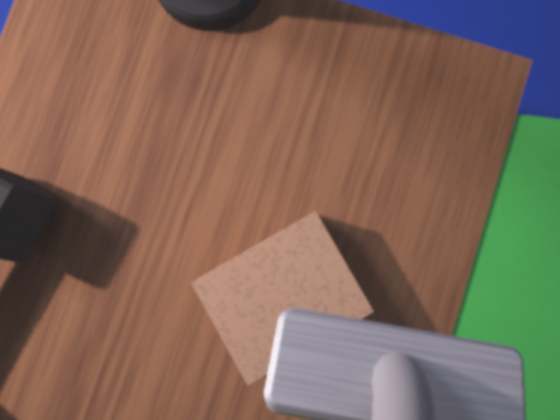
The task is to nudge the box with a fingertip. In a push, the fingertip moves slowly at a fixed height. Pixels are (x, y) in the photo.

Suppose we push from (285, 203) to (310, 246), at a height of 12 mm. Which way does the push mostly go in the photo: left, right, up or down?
down

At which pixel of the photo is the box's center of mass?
(283, 294)

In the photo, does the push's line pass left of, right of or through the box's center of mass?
Right of it

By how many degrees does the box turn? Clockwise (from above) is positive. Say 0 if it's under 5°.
20
